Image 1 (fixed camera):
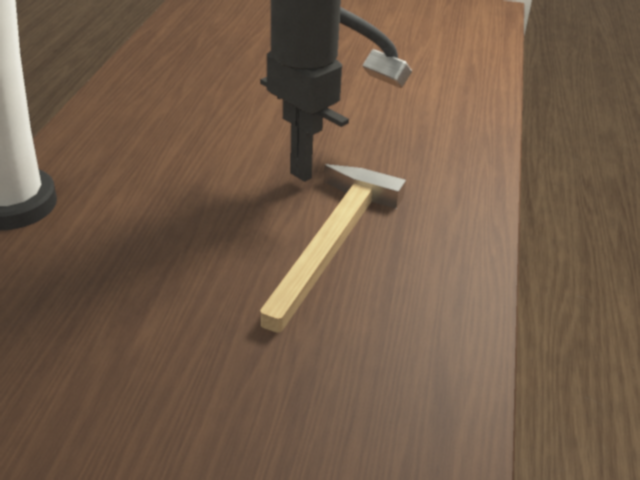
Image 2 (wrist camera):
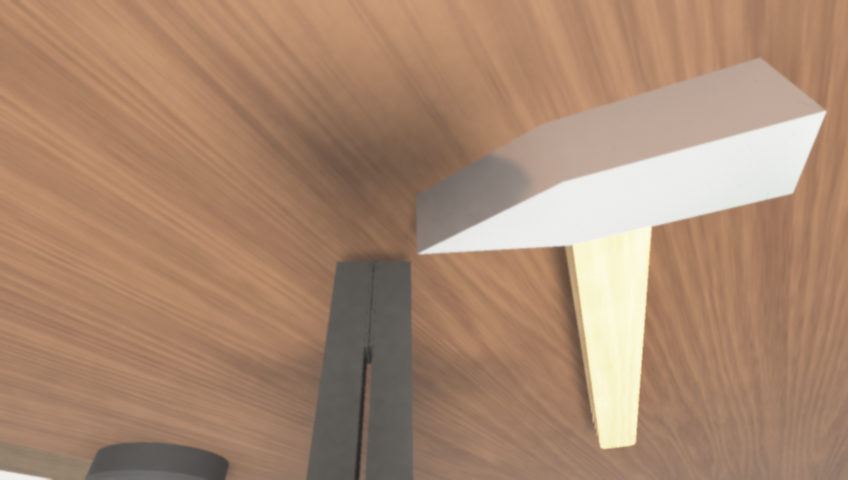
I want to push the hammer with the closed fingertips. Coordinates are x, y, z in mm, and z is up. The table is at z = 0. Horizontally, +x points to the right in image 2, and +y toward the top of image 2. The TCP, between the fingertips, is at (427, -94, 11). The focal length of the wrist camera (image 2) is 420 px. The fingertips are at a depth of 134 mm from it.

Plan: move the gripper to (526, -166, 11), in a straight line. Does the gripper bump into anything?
Yes.

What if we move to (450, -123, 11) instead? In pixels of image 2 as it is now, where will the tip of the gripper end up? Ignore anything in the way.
(444, 318)
